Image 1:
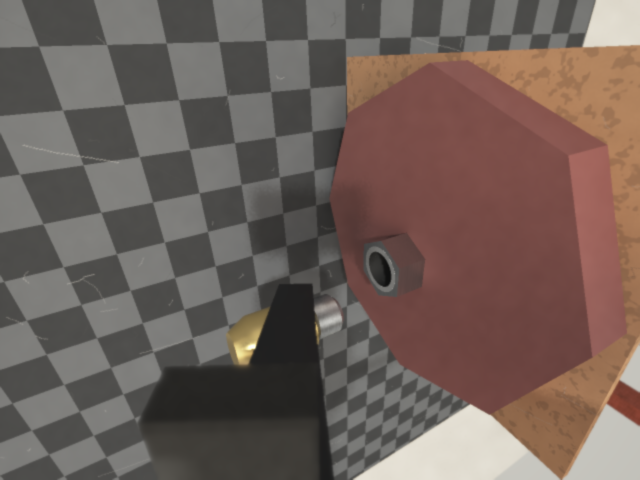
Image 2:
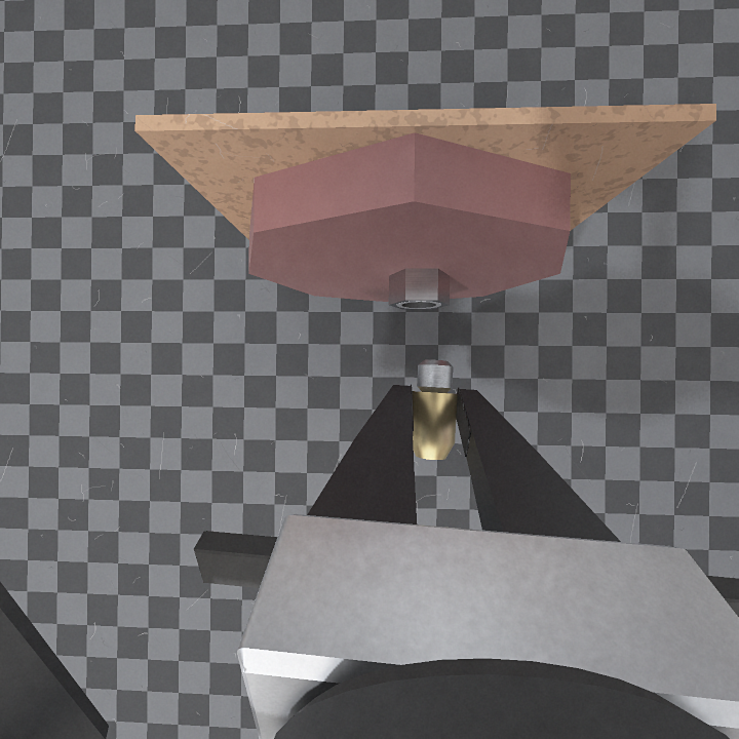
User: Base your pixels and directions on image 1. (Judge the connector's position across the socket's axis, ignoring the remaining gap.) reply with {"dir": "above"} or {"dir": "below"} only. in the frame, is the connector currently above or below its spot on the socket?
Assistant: {"dir": "below"}

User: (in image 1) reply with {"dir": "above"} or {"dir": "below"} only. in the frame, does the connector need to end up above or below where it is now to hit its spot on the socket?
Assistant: {"dir": "above"}

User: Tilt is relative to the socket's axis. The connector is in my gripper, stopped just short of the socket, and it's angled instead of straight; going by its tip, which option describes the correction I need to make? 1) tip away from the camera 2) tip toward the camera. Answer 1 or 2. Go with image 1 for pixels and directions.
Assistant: 2

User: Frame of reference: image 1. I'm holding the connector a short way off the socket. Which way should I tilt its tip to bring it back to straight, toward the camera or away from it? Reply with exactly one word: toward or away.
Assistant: toward

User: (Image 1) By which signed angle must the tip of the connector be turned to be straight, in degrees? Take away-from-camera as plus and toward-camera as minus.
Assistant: -4°
